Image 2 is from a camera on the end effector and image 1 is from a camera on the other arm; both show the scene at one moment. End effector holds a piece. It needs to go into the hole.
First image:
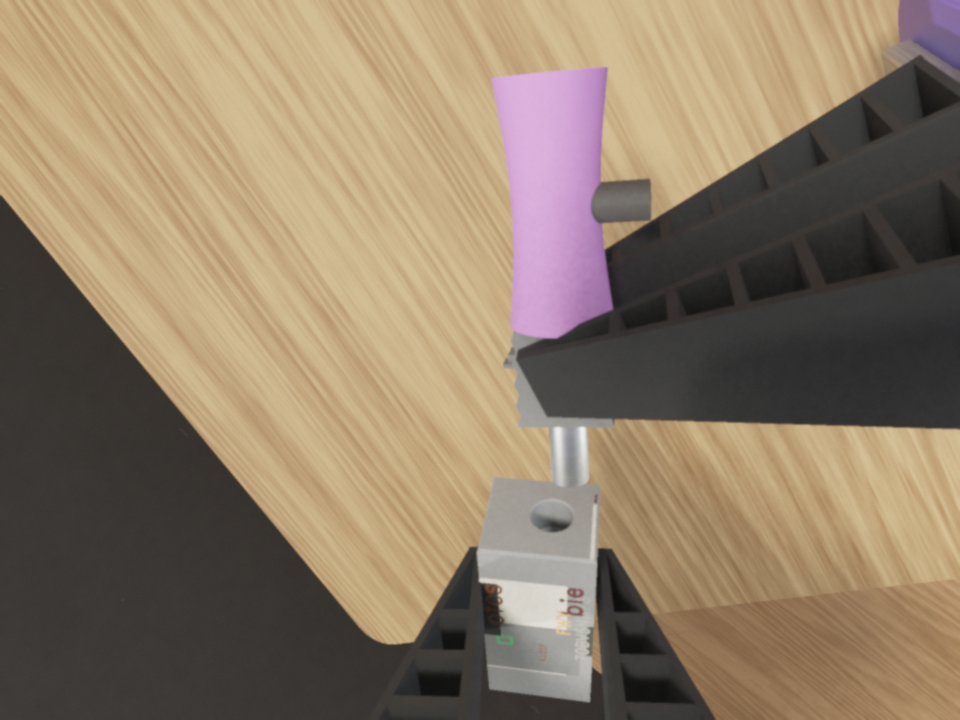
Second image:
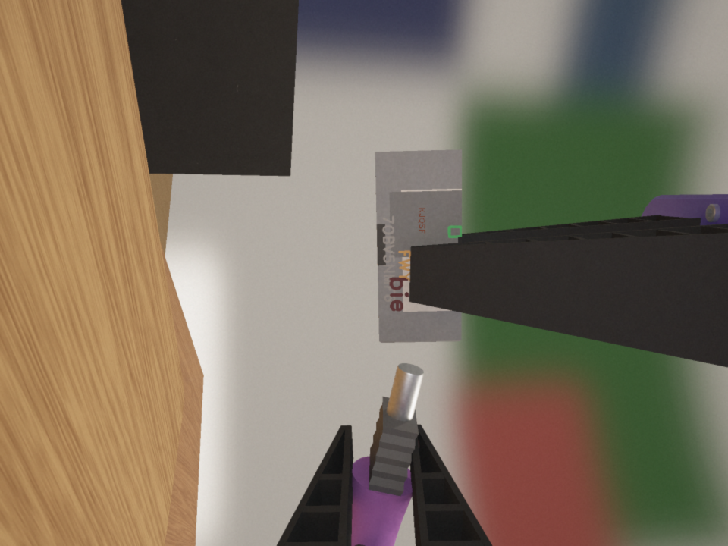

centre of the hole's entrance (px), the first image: (552, 515)
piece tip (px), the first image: (570, 478)
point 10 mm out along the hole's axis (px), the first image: (551, 477)
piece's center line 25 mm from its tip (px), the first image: (563, 353)
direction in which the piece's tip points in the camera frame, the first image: [0.09, 0.93, 0.35]
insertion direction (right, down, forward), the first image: [0.06, 0.82, 0.57]
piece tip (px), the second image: (410, 368)
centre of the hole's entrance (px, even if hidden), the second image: (416, 333)
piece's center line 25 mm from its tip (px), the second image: (389, 455)
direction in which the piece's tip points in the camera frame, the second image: [0.21, -0.95, -0.21]
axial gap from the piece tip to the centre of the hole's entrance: 8 mm
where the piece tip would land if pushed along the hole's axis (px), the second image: (410, 336)
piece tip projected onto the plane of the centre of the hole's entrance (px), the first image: (569, 510)
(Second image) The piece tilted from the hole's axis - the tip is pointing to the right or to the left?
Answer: right
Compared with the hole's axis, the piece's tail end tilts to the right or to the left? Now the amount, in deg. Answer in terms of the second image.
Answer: 14° left
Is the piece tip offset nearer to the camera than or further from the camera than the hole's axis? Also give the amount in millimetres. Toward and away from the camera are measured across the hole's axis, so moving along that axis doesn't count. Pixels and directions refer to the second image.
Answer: 3 mm nearer
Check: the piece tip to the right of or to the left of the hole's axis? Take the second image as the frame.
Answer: left
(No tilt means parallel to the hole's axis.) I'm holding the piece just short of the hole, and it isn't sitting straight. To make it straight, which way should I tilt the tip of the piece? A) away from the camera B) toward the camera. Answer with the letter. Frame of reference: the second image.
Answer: A
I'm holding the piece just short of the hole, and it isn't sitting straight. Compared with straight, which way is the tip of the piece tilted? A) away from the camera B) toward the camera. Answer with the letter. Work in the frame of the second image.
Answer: B
